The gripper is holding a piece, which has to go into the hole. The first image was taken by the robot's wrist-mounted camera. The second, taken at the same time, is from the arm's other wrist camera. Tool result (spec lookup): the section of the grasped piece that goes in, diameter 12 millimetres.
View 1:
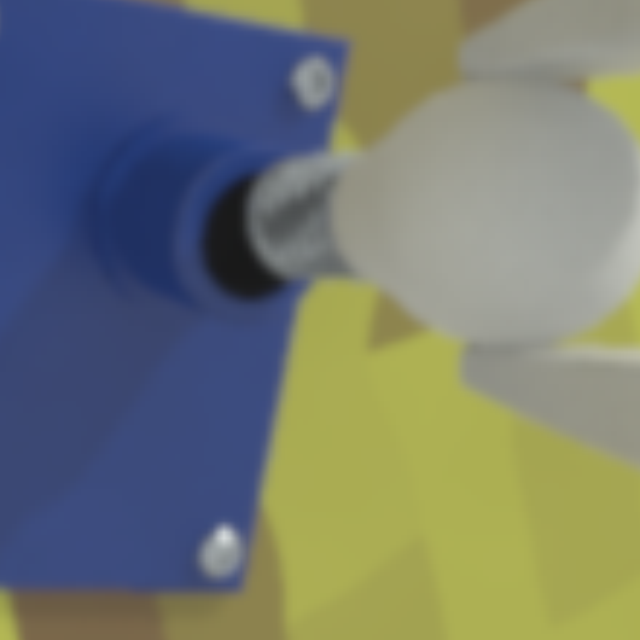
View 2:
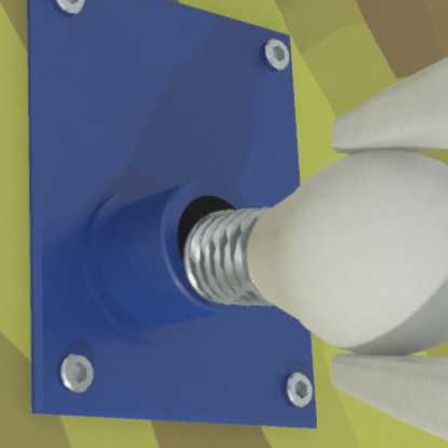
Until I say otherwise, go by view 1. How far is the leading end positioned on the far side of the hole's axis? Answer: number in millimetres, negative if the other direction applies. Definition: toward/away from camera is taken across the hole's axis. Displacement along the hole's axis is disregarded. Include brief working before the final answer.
View 1: leading end at (295, 218), hole at (257, 237)
View 2: leading end at (218, 257), hole at (216, 244)
Let g be the gap along the axis, d the offset away from view 1's camera, and s the offset downward in view 1
s ≈ -2.8 mm
In view 1 it looks 2.9 mm out along the axis: 0.58 g + 0.82 d + 0.01 s = 2.9
In view 2 it looks -0.2 mm out along the axis: 0.71 g - 0.63 d + 0.31 s = -0.2
Solving: g = 2.5 mm, d = 1.8 mm
Final answer: 1.8
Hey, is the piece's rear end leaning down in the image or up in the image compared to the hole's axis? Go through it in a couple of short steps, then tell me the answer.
Leading end at (295, 218)
30 mm back along its center line: (551, 211)
If it were straight, that would be at (527, 279)
The difference has a component of 73.0 px up in the image
At about 13.07 px/mm, that's 73.0 / 13.07 = 5.6 mm
Its rear end leans asin(5.6 / 30) = 11° that way, so its leading end points down in the image
Final answer: Up
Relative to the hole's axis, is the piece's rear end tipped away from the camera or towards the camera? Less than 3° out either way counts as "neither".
neither
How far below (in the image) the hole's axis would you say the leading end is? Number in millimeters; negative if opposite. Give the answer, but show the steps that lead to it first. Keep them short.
Leading end at (295, 218), hole at (257, 237)
Gap along the axis ≈ 2.6 mm
Pushed straight in, it lands at (280, 214)
Its miss has a component of 28.3 px up in the image
Scale that way ≈ 10.13 px/mm
Offset = 28.3 / 10.13 = 2.8 mm
Final answer: -2.8
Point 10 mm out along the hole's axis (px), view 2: (273, 227)
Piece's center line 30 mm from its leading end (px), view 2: (417, 252)
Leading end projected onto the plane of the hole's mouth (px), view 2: (204, 261)
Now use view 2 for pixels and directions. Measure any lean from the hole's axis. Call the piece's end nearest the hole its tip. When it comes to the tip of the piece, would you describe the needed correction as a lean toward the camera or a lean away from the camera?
Toward
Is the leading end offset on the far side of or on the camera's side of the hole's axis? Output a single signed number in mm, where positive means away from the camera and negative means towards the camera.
-2.9
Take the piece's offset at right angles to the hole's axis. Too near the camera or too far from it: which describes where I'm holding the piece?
Too near the camera.
